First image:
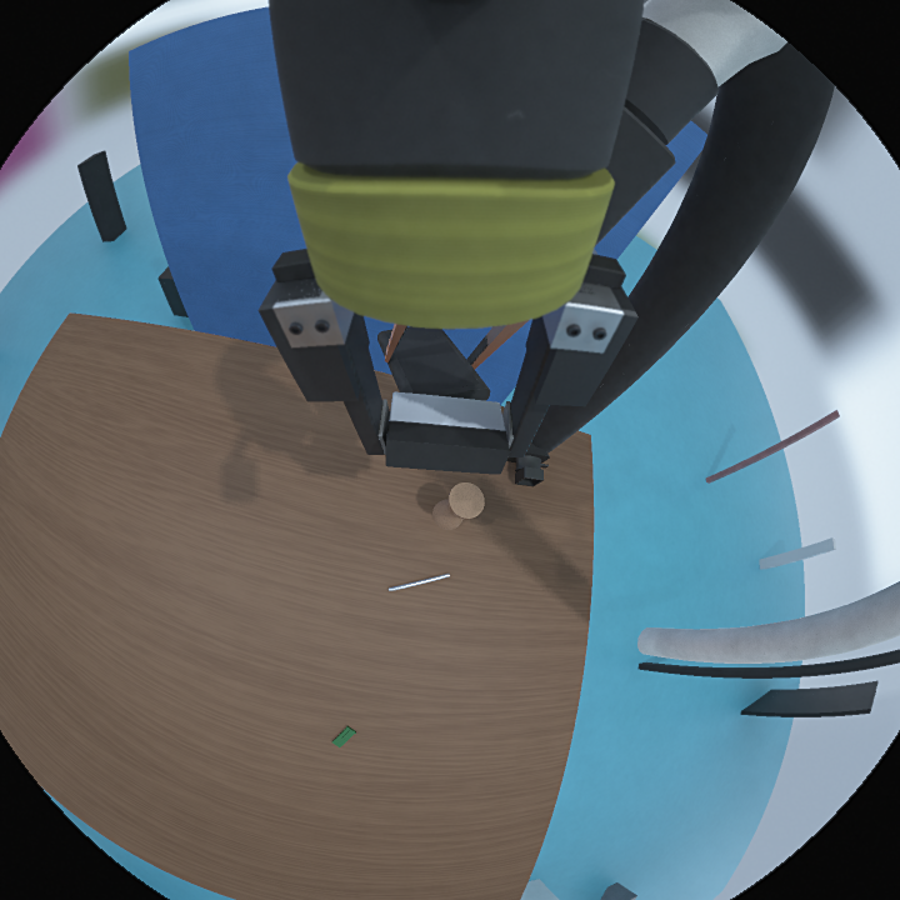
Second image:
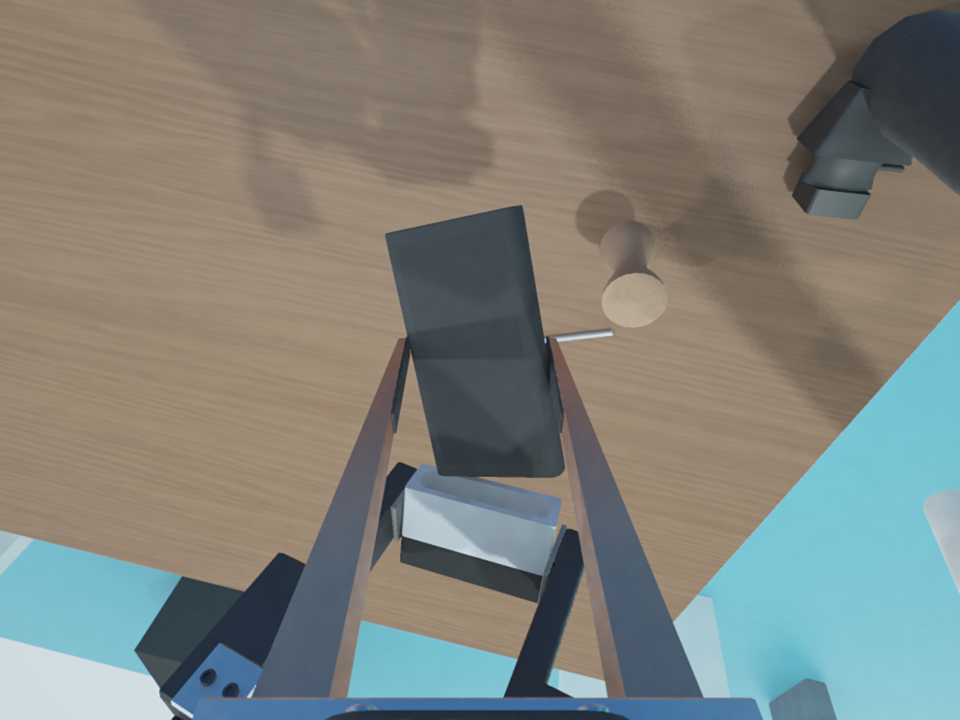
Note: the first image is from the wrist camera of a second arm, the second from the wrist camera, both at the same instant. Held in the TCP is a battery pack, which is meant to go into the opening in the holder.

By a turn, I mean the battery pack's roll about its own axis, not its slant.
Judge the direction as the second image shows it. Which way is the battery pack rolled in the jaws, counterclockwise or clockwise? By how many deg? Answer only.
clockwise, 23°
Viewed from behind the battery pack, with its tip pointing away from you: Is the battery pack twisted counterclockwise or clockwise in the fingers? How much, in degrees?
clockwise, 23°
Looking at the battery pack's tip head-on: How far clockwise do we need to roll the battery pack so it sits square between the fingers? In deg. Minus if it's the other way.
23
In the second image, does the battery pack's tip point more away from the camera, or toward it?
away
